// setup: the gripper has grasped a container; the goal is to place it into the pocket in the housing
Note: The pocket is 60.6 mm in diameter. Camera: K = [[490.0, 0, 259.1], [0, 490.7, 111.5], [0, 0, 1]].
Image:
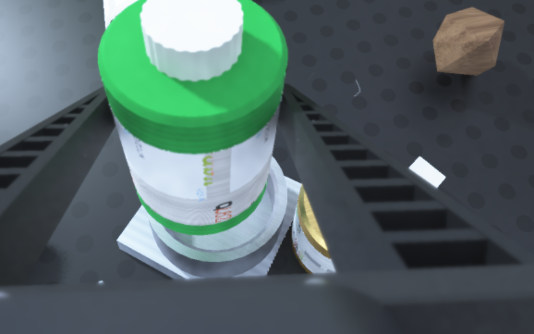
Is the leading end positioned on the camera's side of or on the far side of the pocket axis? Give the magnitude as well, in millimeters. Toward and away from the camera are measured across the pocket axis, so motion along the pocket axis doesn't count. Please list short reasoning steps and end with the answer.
Leading end at (202, 174), pocket at (217, 191)
Gap along the axis ≈ 44.0 mm
Pushed straight in, it lands at (205, 216)
Its miss has a component of 24.4 px towards the camera
Scale that way ≈ 1.81 px/mm
Offset = 24.4 / 1.81 = 13.5 mm
=> camera's side, 13.5 mm
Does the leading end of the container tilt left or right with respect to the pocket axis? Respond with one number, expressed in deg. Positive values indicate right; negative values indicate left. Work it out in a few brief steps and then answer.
Leading end at (202, 174)
50 mm back along its center line: (198, 105)
If it were straight, that would be at (198, 104)
The difference has a component of 0.0 px right
At about 2.93 px/mm, that's 0.0 / 2.93 = 0.0 mm
Its tail end leans asin(0.0 / 50) = 0° that way
=> 0
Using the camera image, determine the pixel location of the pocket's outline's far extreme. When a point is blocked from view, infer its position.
(214, 142)
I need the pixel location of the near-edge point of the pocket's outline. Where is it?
(219, 248)
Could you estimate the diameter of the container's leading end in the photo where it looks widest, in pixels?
122 px
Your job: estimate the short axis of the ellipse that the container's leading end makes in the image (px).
107 px
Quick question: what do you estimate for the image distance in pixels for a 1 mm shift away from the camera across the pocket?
1.8
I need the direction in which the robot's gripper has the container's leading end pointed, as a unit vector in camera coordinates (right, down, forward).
[-0.06, 0.58, 0.81]
